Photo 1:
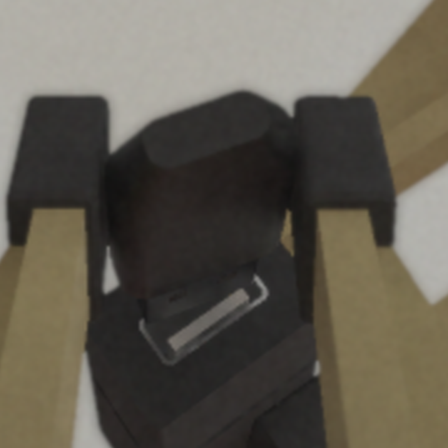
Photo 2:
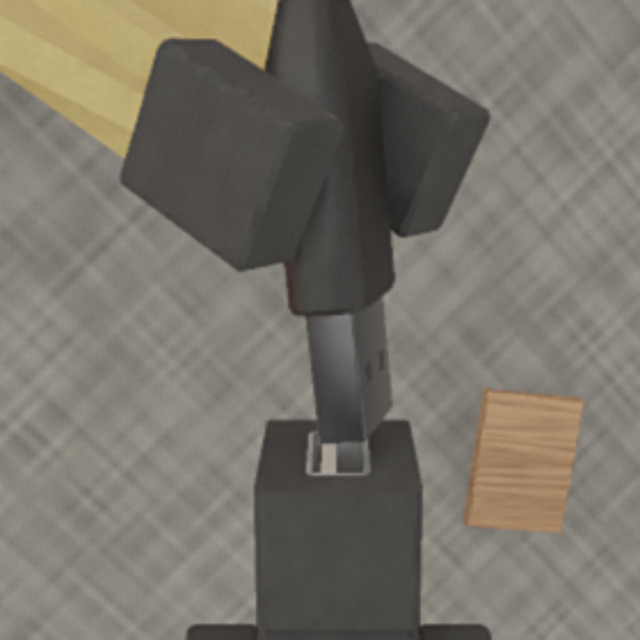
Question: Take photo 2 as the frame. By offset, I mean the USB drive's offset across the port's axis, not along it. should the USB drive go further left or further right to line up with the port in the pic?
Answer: further left
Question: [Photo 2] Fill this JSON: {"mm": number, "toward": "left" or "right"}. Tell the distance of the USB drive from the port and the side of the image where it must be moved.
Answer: {"mm": 2, "toward": "left"}
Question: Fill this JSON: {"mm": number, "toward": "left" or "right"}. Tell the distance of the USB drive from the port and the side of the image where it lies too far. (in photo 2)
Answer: {"mm": 2, "toward": "right"}
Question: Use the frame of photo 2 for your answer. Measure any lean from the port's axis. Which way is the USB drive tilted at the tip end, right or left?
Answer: Right
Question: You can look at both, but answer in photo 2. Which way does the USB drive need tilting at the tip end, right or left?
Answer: Left
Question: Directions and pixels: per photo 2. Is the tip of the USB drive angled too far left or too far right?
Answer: Too far right
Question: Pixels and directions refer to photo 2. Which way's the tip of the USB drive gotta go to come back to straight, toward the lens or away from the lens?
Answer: Away
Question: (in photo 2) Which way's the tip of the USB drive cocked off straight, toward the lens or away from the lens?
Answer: Toward
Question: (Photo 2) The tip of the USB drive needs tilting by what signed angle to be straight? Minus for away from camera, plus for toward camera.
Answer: -2°
